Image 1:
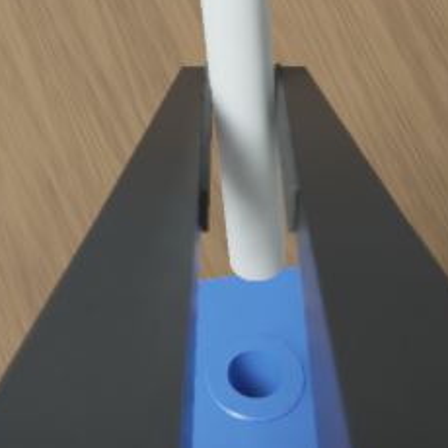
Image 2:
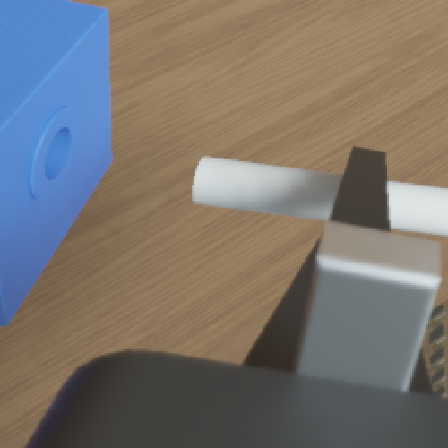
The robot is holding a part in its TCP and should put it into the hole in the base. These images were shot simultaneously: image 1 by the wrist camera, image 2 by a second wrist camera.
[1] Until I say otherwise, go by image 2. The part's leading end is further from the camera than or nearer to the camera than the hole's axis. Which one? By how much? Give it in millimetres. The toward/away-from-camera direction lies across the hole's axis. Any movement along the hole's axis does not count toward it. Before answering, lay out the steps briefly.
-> Image 2: tip at (200, 180), hole at (58, 153)
Image 1: tip at (257, 259), hole at (255, 373)
Let g be the gap along the axis, d the offset away from image 2's camera, and s the offset downward in image 2
s ≈ 0.0 mm
In image 2 it looks 28.2 mm out along the axis: 0.94 g + 0.35 d = 28.2
In image 1 it looks 0.0 mm across the axis (right is positive): 0.53 d + 0.85 s = 0.0
Solving: g = 30.0 mm, d = 0.0 mm
=> 0.0 mm
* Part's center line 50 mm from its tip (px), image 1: (236, 19)
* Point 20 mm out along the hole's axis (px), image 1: (257, 299)
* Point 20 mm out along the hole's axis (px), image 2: (153, 171)
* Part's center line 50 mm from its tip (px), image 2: (424, 209)
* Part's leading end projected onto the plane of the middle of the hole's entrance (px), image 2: (58, 153)
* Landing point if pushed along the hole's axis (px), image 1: (255, 373)
